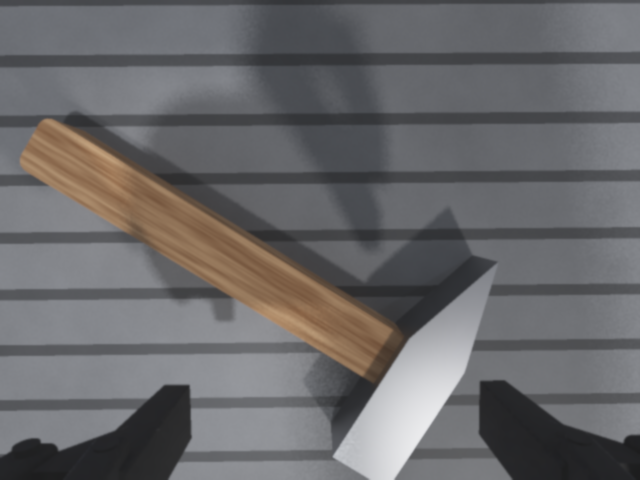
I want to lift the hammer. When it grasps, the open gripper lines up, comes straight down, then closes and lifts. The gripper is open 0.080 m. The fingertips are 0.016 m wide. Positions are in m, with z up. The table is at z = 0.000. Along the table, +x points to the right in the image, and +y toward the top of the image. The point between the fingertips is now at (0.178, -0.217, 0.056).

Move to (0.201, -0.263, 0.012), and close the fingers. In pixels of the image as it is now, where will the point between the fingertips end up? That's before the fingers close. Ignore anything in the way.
(390, 467)

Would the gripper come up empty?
Yes

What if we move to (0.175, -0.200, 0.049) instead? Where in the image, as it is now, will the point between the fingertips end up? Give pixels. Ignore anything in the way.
(326, 342)

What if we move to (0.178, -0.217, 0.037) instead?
(332, 381)

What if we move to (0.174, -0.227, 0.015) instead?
(320, 384)

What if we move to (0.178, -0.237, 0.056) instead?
(335, 477)

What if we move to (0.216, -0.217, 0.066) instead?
(489, 429)

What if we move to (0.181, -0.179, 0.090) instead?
(361, 301)

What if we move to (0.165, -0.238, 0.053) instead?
(291, 478)
